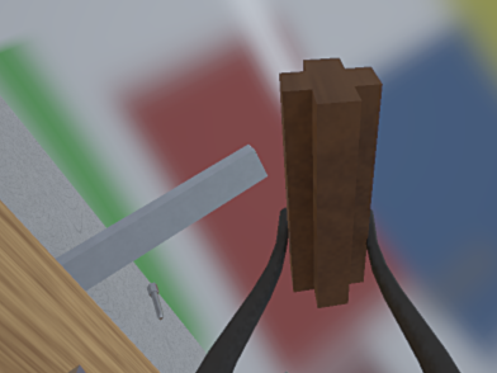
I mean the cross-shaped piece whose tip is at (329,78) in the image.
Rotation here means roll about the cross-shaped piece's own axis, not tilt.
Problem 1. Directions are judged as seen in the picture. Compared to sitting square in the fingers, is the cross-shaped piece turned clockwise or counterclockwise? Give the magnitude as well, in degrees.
10° counterclockwise
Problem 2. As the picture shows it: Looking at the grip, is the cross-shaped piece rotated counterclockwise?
yes
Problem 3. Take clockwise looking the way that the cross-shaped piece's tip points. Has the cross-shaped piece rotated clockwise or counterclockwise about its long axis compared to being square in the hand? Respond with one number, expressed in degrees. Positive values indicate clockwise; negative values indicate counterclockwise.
+10
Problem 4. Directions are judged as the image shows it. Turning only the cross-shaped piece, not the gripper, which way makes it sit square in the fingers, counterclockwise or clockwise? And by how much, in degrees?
10° clockwise
